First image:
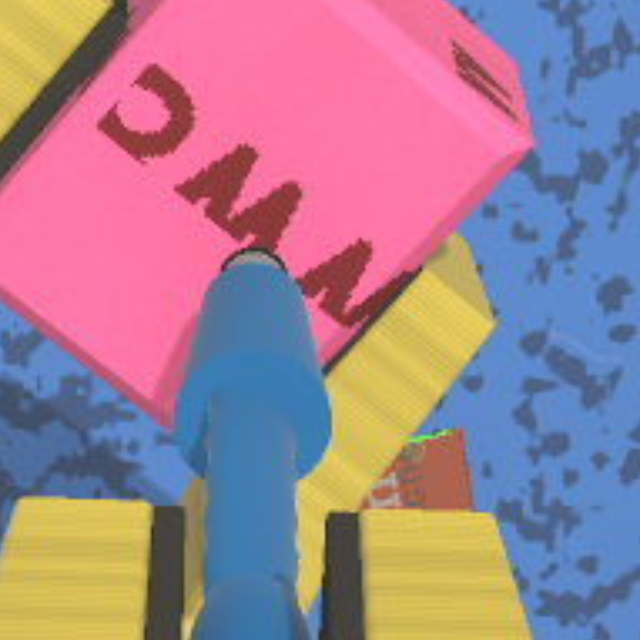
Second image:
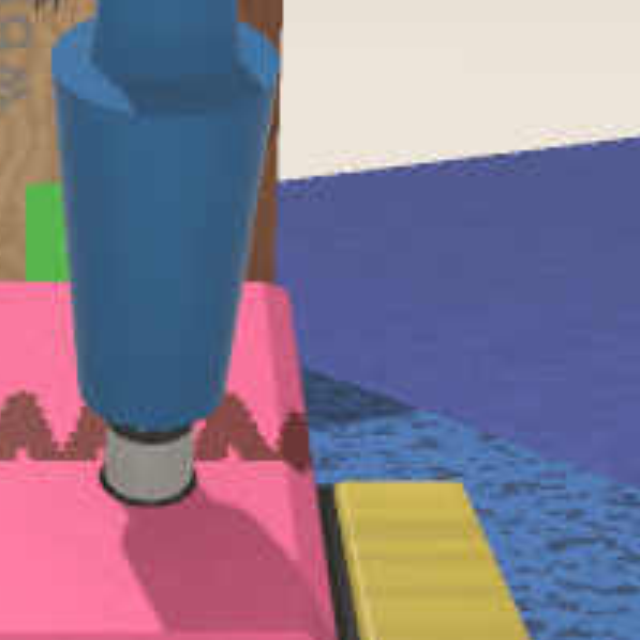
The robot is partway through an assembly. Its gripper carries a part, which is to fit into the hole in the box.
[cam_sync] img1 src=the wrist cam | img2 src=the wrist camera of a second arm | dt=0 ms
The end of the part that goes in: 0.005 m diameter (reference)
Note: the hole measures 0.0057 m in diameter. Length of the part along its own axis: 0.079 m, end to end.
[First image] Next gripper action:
It's lined up and straight, so slide it straight in.

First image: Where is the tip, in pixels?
[253, 280]

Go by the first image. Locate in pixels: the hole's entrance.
[253, 279]

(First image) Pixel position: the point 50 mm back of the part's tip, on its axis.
[250, 584]

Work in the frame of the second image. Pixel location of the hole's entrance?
[148, 477]

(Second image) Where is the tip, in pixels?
[148, 475]

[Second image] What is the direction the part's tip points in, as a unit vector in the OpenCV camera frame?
[0.00, 0.74, 0.67]

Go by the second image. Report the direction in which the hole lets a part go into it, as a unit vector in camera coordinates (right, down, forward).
[0.00, 0.74, 0.67]

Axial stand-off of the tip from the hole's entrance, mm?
0 mm

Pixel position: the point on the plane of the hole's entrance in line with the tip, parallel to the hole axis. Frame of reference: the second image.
[148, 477]

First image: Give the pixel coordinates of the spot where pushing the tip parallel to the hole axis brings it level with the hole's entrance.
[253, 279]
